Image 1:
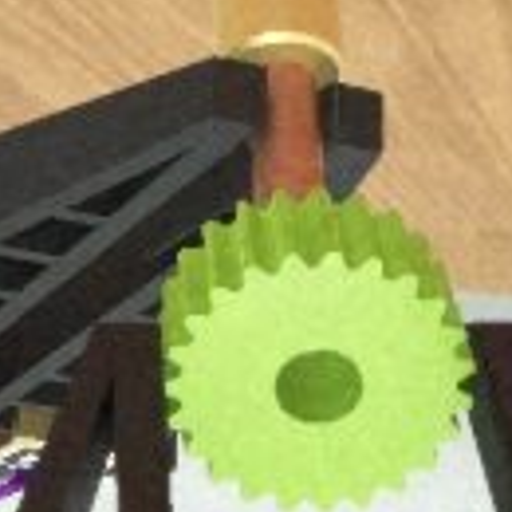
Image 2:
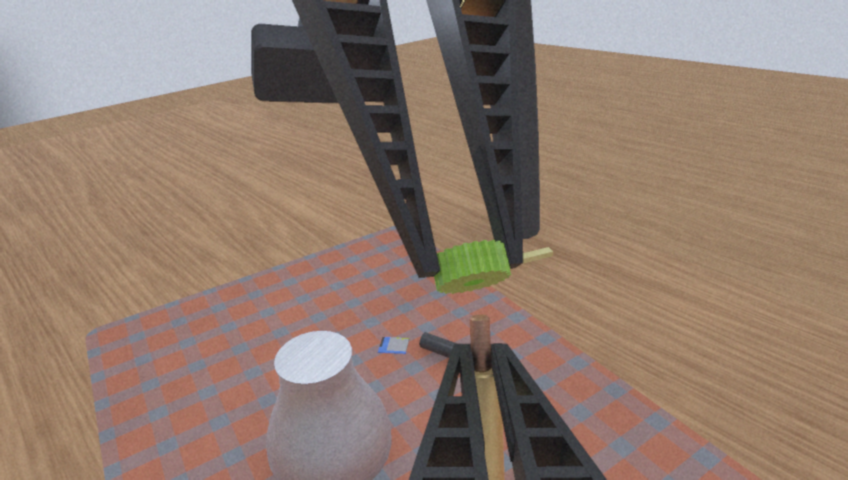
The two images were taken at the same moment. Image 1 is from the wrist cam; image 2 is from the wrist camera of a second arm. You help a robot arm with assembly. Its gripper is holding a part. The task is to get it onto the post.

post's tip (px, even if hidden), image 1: x=292, y=234
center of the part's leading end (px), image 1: x=306, y=316
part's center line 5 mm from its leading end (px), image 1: x=312, y=351
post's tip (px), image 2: x=479, y=316
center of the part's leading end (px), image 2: x=473, y=282
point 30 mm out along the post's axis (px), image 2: x=475, y=221
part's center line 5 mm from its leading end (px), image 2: x=470, y=267
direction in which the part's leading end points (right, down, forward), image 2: [0.19, 0.93, -0.32]
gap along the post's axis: 10 mm
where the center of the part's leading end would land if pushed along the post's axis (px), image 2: x=475, y=314
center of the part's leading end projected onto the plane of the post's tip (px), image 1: x=298, y=211
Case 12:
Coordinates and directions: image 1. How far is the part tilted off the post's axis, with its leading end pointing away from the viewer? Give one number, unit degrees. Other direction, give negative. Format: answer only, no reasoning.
25
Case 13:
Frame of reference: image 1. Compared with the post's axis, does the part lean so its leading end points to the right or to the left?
left
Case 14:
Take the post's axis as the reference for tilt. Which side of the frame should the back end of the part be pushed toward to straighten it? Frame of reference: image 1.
Left
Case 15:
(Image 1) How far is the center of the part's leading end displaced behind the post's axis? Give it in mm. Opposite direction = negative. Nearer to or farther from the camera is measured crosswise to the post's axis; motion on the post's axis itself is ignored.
-3
